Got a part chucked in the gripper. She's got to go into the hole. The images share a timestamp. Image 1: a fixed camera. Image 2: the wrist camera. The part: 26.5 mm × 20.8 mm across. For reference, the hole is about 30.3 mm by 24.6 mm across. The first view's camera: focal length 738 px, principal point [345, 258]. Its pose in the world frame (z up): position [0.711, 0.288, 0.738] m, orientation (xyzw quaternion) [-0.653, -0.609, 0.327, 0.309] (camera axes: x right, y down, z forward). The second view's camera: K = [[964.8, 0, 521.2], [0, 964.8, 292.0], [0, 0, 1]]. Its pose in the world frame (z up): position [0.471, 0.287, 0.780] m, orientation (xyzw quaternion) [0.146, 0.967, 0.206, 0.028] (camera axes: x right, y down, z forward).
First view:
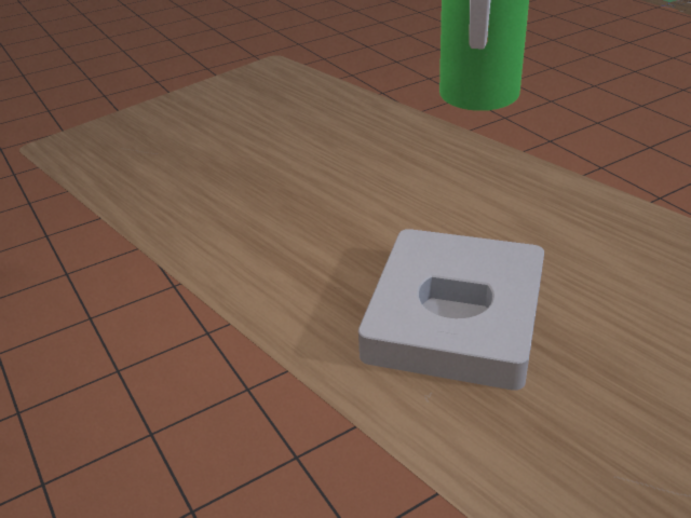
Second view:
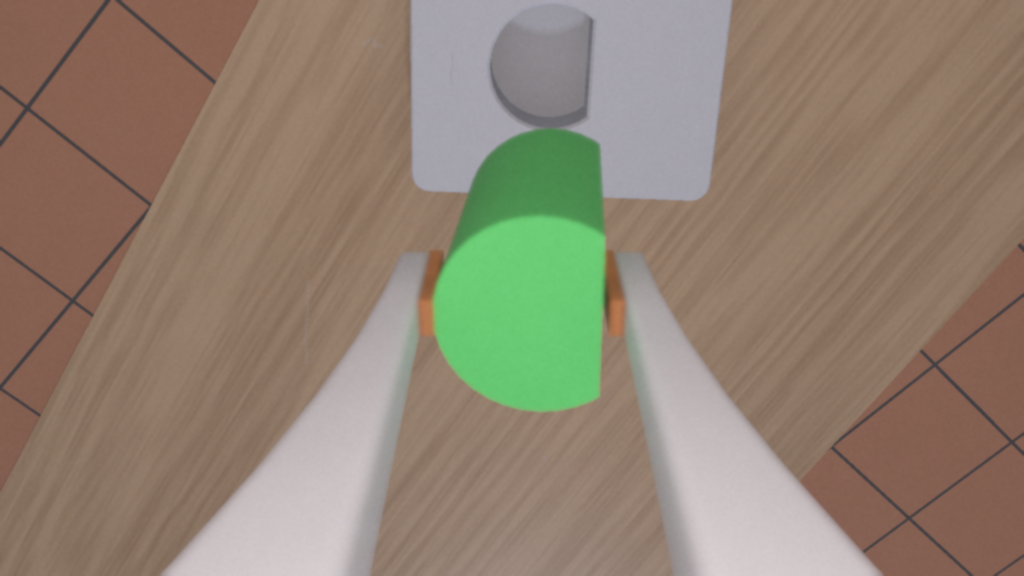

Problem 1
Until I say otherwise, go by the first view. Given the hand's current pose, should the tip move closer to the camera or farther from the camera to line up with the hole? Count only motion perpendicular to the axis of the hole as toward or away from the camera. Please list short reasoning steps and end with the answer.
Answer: Tip at [479, 91], hole at [455, 293]
Gap along the axis ≈ 90.8 mm
Pushed straight in, it lands at [466, 299]
Its miss has a component of 5.7 px closer to the camera
Scale that way ≈ 1.55 px/mm
Offset = 5.7 / 1.55 = 3.7 mm
So: farther
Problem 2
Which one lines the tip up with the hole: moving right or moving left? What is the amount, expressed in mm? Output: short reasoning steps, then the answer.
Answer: Tip at [479, 91], hole at [455, 293]
Gap along the axis ≈ 90.8 mm
Pushed straight in, it lands at [466, 299]
Its miss has a component of 11.4 px right
Scale that way ≈ 2.47 px/mm
Offset = 11.4 / 2.47 = 4.6 mm
So: 4.6 mm left
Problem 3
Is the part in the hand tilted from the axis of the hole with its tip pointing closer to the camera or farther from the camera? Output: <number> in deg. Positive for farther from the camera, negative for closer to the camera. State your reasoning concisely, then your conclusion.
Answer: If it were straight, the part would be seen about 66° from end-on
It's seen about 62° from end-on
Its tail end leans 66 - 62 = 4° closer to the camera, so its tip points farther from the camera
So: 4
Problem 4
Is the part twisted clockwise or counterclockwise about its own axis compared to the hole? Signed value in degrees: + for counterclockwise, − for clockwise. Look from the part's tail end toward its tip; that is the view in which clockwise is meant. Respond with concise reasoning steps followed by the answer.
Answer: Across its tip, its midline runs from [440, 88] to [519, 93]
Matched to the hole, that would run from [440, 88] to [519, 94]
So it's rolled about 2° counterclockwise
So: 2
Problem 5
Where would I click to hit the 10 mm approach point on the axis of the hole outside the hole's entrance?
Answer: [456, 274]
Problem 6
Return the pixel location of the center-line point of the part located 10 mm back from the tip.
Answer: [481, 63]
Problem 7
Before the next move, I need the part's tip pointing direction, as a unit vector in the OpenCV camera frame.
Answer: [0.06, 0.76, 0.64]
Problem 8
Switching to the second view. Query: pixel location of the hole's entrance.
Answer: [551, 68]
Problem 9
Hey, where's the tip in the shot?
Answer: [550, 209]
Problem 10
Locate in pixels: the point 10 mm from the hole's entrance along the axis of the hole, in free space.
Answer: [553, 76]
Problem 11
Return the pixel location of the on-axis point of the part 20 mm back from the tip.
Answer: [546, 256]
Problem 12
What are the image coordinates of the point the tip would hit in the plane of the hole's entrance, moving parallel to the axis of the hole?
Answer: [538, 88]
